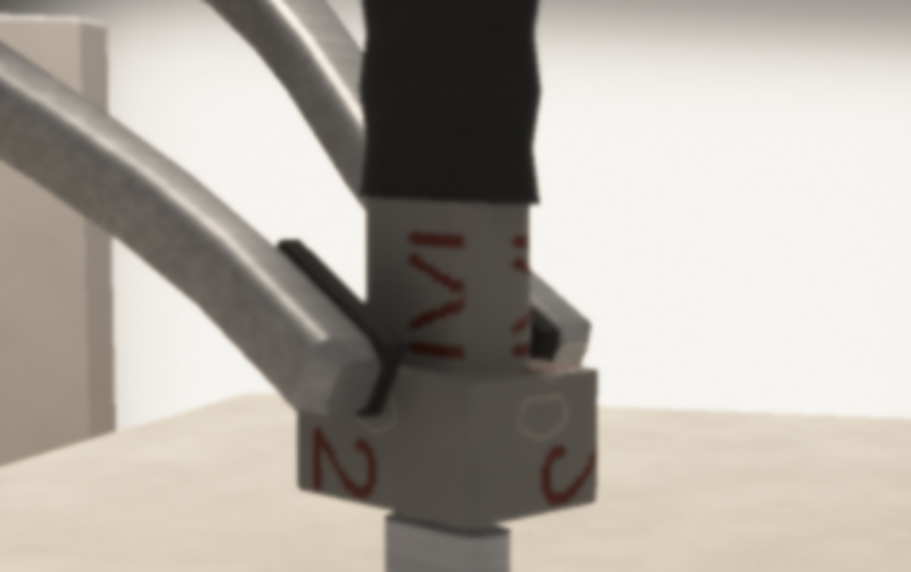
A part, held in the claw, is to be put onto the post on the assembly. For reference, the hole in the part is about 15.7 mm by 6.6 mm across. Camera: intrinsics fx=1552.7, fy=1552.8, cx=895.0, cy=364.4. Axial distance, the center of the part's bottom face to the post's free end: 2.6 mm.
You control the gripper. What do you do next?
It's lined up and straight, so slide it straight on.
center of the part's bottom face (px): (446, 496)
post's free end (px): (446, 523)
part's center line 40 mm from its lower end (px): (447, 59)
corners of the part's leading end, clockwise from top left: (291, 489), (426, 467), (602, 502), (471, 530)
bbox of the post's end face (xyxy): [384, 510, 510, 538]
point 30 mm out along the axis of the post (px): (447, 199)
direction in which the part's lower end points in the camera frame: [-0.04, 0.99, 0.12]
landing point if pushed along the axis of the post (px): (446, 523)
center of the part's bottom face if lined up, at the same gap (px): (446, 496)
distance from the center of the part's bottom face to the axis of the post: 0 mm
